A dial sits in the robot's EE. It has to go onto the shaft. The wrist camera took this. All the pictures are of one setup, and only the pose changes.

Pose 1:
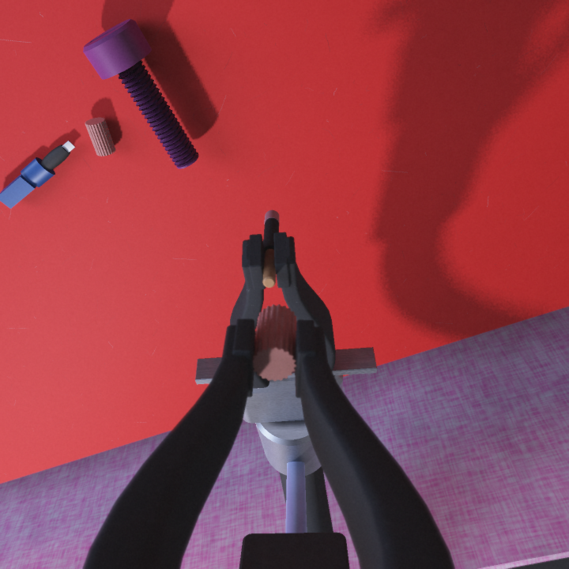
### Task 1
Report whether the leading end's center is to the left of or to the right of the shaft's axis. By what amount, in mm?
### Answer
4 mm right
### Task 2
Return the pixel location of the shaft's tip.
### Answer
(269, 282)
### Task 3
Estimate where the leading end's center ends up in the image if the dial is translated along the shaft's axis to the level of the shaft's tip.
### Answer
(277, 281)
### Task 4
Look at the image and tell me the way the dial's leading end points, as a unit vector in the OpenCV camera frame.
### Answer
[0.03, -0.53, 0.85]

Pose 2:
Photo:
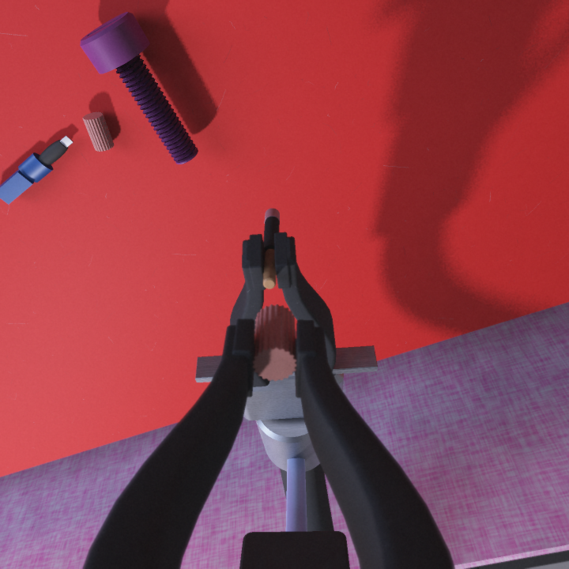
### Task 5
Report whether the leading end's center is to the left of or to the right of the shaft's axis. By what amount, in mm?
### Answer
3 mm right
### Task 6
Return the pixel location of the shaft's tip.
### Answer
(269, 284)
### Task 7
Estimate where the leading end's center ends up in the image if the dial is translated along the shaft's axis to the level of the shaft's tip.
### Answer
(276, 282)
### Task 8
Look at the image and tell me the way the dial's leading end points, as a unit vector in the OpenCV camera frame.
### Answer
[-0.01, -0.54, 0.84]

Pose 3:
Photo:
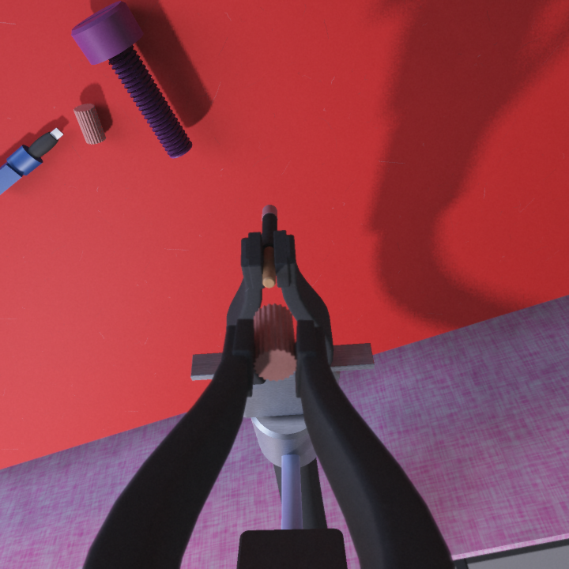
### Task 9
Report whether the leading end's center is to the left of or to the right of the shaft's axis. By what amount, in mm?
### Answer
2 mm right
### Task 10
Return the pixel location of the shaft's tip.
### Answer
(269, 283)
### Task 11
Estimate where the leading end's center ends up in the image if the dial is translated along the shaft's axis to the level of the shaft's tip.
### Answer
(272, 283)
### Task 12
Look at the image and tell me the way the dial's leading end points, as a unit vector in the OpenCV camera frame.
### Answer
[-0.05, -0.57, 0.82]

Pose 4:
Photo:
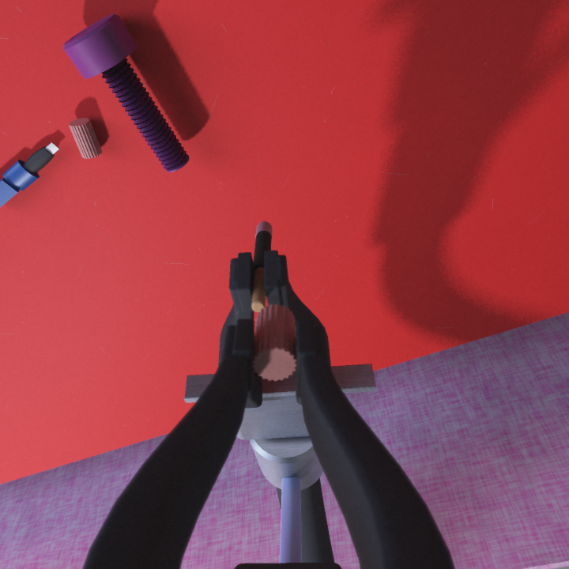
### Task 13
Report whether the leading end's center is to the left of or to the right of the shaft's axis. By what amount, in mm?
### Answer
7 mm right
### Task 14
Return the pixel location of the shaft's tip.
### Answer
(258, 307)
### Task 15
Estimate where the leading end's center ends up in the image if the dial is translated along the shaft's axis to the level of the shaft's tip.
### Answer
(275, 304)
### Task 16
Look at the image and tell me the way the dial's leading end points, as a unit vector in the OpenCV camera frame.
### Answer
[-0.01, -0.54, 0.84]

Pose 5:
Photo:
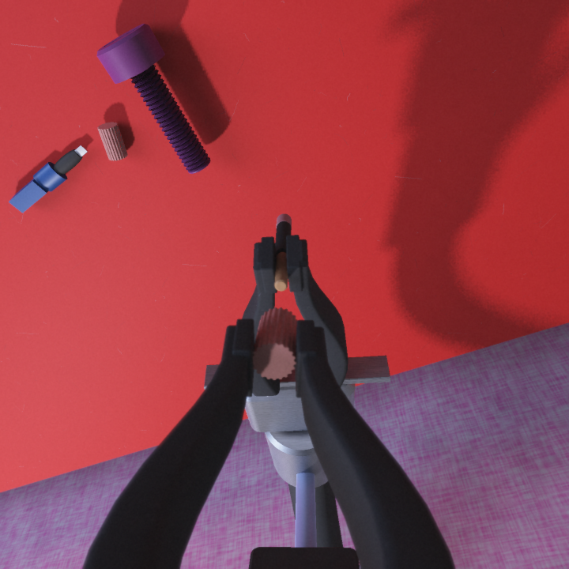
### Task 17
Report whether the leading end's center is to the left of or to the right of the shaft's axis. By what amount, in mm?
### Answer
0 mm
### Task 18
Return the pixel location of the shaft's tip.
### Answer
(281, 286)
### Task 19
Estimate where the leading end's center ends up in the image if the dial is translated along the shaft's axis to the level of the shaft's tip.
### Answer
(280, 292)
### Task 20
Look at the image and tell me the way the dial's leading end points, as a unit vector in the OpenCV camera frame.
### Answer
[0.06, -0.42, 0.90]

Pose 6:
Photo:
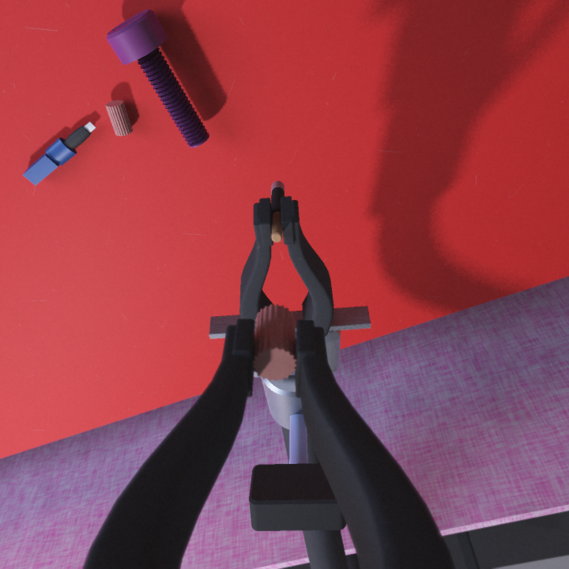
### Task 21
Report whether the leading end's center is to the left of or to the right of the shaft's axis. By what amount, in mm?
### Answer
0 mm
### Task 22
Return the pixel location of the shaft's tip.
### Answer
(276, 238)
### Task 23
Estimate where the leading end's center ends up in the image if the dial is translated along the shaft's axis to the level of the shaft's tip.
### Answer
(277, 237)
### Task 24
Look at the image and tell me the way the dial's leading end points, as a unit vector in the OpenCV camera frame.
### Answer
[-0.01, -0.54, 0.84]

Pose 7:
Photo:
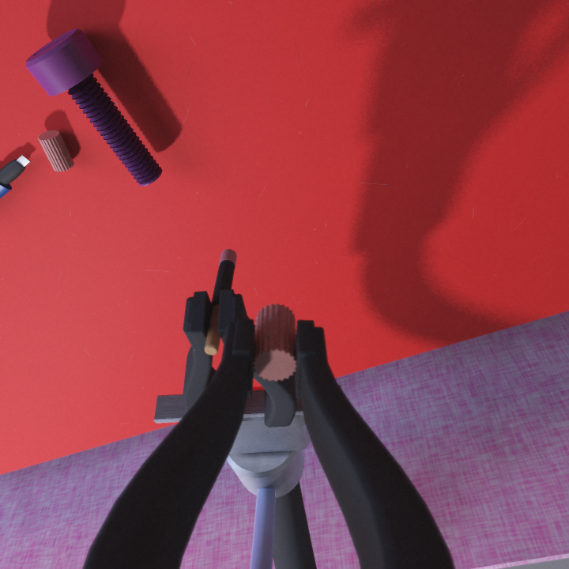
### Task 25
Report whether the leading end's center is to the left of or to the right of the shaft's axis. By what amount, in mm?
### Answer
23 mm right
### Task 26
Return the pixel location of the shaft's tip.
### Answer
(211, 351)
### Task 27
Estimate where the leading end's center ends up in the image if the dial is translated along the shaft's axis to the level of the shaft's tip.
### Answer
(275, 318)
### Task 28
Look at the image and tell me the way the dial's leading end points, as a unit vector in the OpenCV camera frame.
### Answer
[0.00, -0.57, 0.82]

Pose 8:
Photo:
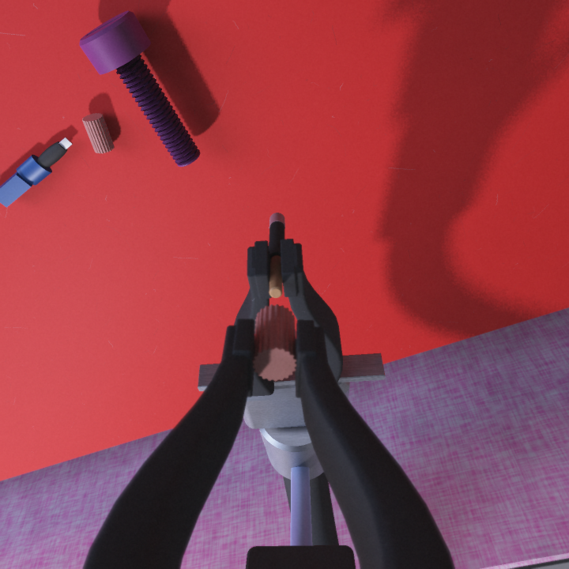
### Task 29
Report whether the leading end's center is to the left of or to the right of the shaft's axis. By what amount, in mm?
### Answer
0 mm
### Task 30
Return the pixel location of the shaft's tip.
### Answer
(275, 293)
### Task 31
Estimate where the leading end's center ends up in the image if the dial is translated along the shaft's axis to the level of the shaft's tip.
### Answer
(275, 293)
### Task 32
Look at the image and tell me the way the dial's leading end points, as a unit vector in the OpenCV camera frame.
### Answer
[-0.01, -0.54, 0.84]
